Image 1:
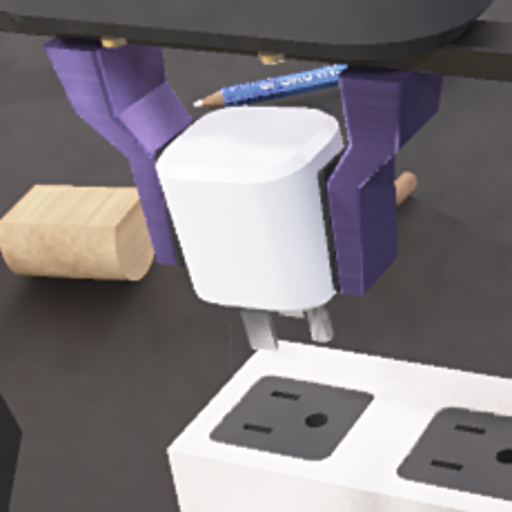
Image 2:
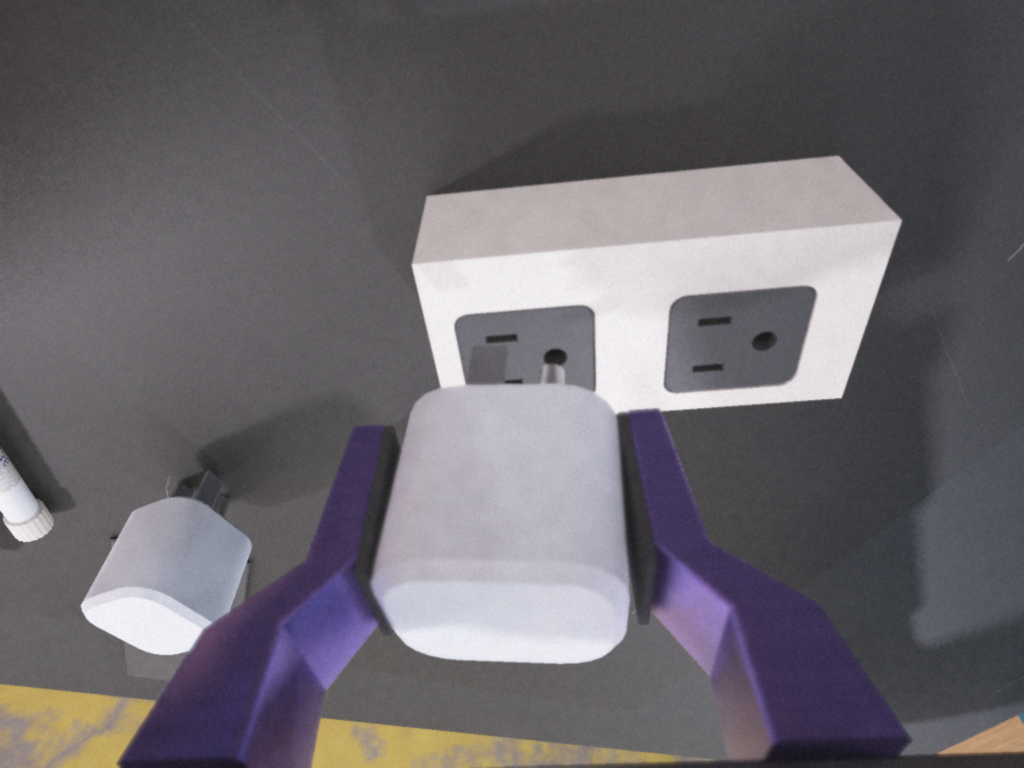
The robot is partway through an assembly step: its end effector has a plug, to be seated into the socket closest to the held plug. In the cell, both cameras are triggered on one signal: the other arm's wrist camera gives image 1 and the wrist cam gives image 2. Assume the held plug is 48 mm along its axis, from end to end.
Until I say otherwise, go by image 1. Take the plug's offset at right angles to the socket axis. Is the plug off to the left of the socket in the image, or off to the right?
It's off to the right.

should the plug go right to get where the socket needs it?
no

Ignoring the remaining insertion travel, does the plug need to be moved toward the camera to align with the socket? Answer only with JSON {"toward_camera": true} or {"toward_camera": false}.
{"toward_camera": true}

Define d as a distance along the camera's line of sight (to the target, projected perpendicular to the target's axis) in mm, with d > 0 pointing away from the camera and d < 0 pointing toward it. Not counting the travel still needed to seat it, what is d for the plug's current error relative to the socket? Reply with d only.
8.6

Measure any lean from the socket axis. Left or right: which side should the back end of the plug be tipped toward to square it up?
Right

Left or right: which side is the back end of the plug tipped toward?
Left

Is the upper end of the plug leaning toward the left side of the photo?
Yes
